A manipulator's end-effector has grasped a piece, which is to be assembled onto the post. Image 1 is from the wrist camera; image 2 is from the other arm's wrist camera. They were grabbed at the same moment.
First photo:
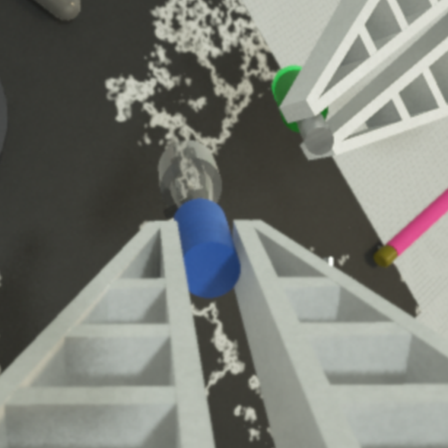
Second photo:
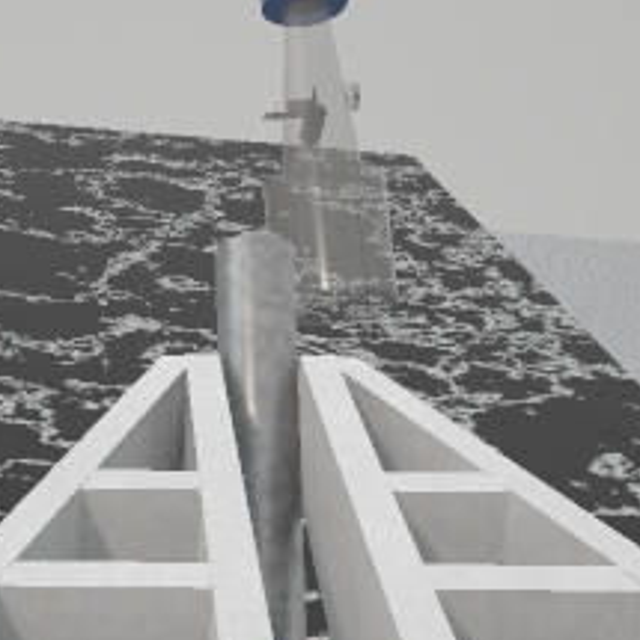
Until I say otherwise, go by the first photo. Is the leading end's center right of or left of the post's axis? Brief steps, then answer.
Leading end at [186, 167], post at [319, 141]
Gap along the axis ≈ 6.0 mm
Pushed straight on, it lands at [188, 160]
Its miss has a component of 130.1 px left
Scale that way ≈ 4.67 px/mm
Offset = 130.1 / 4.67 = 27.9 mm
Final answer: Left
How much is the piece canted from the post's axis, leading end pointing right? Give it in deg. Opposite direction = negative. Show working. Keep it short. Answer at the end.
Leading end at [186, 167]
50 mm back along its center line: [209, 265]
If it were straight, that would be at [166, 261]
The difference has a component of 42.3 px right
At about 6.86 px/mm, that's 42.3 / 6.86 = 6.2 mm
Its tail end leans asin(6.2 / 50) = 7° that way, so its leading end points left
Final answer: -7
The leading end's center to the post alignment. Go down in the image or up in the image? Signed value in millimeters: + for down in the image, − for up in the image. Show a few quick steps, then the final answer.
Leading end at [186, 167], post at [319, 141]
Gap along the axis ≈ 6.0 mm
Pushed straight on, it lands at [188, 160]
Its miss has a component of 22.8 px down in the image
Scale that way ≈ 4.53 px/mm
Offset = 22.8 / 4.53 = 5.0 mm
Final answer: -5.0
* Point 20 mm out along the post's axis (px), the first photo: [332, 167]
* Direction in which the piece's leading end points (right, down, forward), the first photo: [0.00, -0.38, 0.93]
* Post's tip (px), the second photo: [254, 250]
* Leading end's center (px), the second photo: [336, 309]
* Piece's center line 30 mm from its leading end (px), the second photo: [307, 30]
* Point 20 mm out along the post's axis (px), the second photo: [249, 33]
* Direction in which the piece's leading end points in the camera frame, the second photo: [0.07, 0.97, -0.23]
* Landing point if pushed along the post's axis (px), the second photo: [339, 367]
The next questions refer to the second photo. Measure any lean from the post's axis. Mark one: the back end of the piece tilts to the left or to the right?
left
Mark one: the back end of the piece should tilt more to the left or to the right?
right
